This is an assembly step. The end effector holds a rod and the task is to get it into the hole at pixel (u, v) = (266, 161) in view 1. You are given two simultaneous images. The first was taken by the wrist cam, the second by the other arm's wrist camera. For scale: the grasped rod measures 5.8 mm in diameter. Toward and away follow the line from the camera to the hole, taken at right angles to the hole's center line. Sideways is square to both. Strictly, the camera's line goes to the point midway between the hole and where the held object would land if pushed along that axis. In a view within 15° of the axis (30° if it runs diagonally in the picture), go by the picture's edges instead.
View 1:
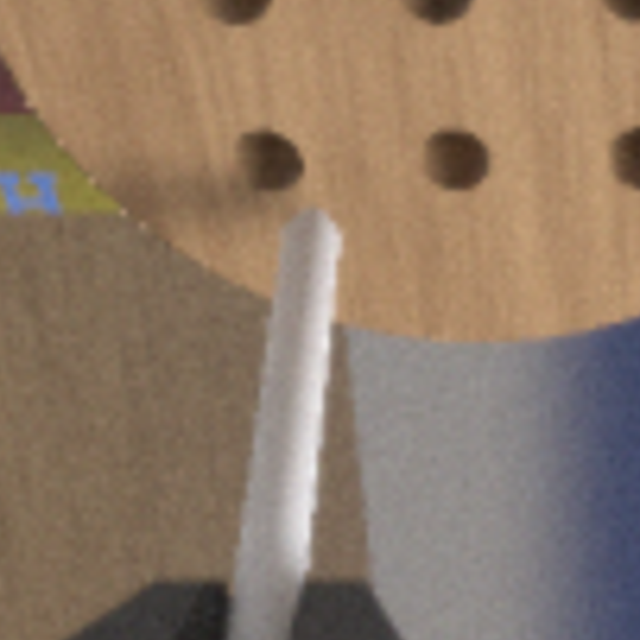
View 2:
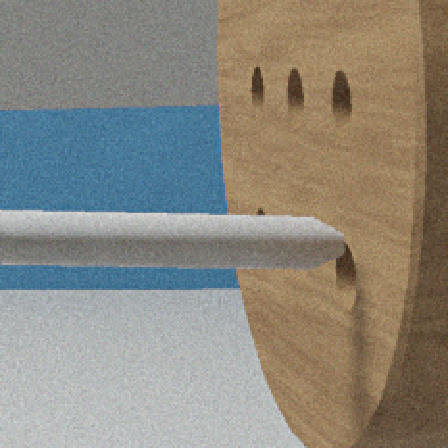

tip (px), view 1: (313, 215)
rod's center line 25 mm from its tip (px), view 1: (293, 383)
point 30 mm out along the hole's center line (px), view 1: (205, 344)
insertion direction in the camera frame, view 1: [-0.01, -0.66, 0.75]
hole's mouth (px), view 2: (345, 275)
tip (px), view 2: (341, 244)
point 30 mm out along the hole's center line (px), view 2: (85, 288)
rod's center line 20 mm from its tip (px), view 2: (166, 240)
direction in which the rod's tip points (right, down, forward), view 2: [0.98, 0.04, 0.19]
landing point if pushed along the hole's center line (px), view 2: (359, 243)
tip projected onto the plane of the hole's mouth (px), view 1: (316, 204)
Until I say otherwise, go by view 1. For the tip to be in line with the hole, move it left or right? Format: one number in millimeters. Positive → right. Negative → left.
-6
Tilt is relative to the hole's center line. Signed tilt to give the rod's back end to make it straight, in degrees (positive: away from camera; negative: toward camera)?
-2.6°
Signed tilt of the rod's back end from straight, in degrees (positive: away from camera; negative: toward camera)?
+2.6°
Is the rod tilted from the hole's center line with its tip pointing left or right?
left
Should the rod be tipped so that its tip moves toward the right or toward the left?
Its tip should move toward the right.
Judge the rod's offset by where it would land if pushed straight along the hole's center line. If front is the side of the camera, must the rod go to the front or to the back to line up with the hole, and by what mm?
To the front, 3 mm.
